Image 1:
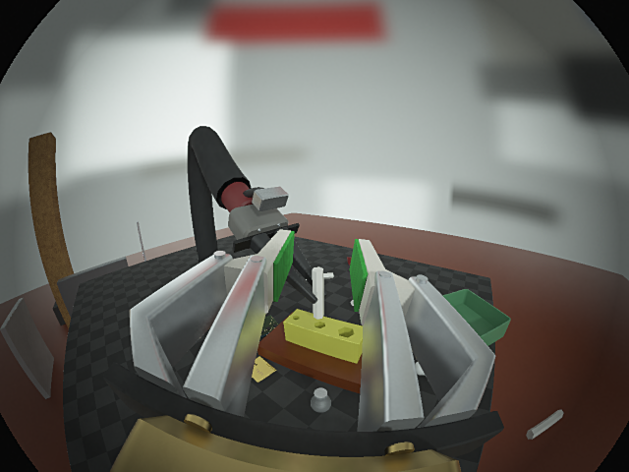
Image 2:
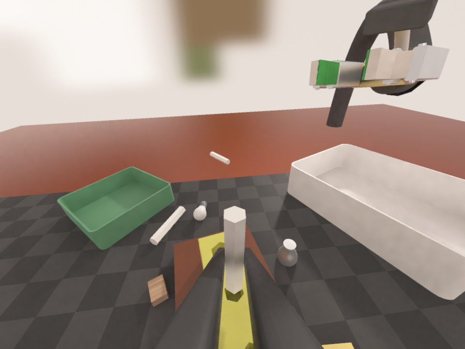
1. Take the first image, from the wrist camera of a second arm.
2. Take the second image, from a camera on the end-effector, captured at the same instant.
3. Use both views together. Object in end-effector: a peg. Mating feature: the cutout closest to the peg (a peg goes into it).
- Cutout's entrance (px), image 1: (319, 324)
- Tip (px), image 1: (318, 316)
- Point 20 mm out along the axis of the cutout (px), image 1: (319, 313)
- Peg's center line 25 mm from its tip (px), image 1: (318, 300)
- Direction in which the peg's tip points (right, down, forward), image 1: [0.02, 0.93, 0.37]
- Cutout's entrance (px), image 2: (234, 291)
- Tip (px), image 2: (234, 284)
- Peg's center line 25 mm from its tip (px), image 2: (234, 263)
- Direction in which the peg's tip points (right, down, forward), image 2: [0.00, 0.87, 0.49]
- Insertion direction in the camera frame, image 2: [0.04, 0.85, 0.52]
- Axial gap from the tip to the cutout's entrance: 14.6 mm
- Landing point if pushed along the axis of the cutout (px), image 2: (234, 293)
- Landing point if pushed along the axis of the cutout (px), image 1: (318, 324)

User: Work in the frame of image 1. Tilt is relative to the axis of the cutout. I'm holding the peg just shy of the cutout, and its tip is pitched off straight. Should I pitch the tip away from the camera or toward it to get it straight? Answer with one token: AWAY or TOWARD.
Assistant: TOWARD

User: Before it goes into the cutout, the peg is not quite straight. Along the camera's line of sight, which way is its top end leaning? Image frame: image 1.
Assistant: Toward the camera

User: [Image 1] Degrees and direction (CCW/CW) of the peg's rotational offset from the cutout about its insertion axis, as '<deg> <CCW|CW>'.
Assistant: 17 CW

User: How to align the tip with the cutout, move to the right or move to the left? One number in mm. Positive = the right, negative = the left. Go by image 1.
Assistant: 1.6

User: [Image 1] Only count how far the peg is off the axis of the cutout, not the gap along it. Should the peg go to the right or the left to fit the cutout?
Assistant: It should go to the right.

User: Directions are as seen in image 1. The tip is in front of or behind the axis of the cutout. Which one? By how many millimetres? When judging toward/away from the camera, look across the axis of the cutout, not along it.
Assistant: 0.8 mm behind

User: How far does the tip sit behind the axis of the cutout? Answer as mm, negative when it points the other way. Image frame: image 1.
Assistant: 0.8
